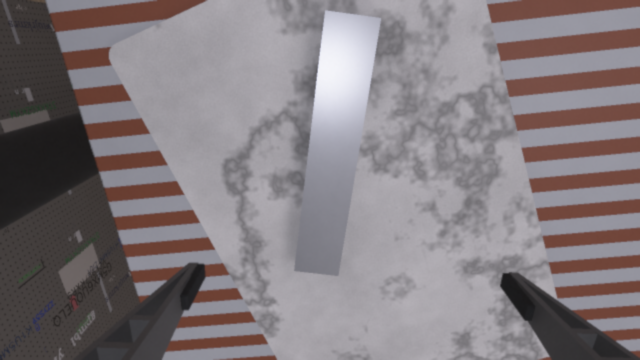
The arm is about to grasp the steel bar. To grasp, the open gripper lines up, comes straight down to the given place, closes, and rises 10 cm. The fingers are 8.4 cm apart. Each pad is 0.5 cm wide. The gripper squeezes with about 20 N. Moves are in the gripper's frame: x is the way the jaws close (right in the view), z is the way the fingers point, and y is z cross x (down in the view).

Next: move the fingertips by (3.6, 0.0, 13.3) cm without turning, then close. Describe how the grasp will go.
A finger hits the steel bar on the way in.

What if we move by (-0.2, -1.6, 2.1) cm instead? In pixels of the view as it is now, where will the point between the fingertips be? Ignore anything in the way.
(346, 193)

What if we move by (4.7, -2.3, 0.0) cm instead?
(536, 206)
